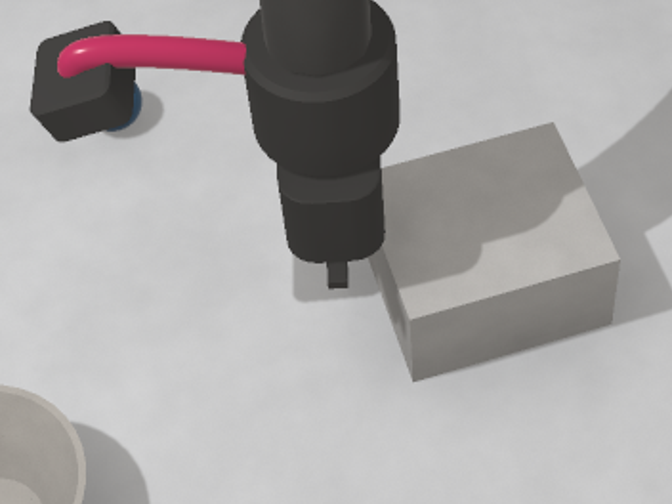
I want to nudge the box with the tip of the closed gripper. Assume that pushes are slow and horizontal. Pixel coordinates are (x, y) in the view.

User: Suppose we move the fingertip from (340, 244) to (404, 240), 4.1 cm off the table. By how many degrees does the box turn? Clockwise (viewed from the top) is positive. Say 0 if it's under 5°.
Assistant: 0
